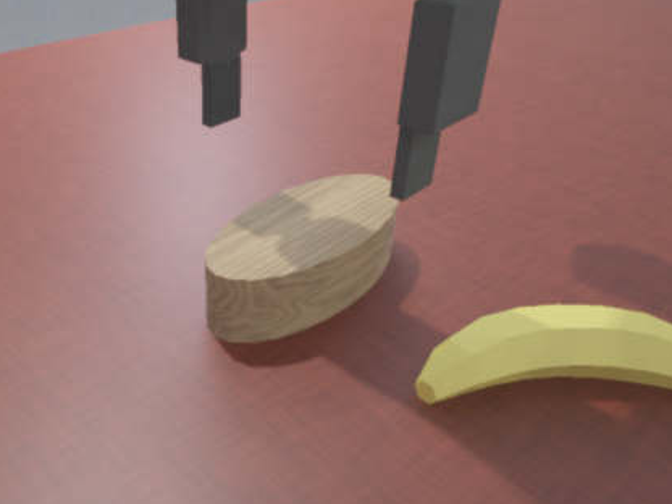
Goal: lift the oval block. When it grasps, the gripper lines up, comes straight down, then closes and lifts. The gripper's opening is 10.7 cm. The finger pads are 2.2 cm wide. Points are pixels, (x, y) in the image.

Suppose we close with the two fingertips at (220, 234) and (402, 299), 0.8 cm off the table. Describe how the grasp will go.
It's held firmly, and lifts cleanly.
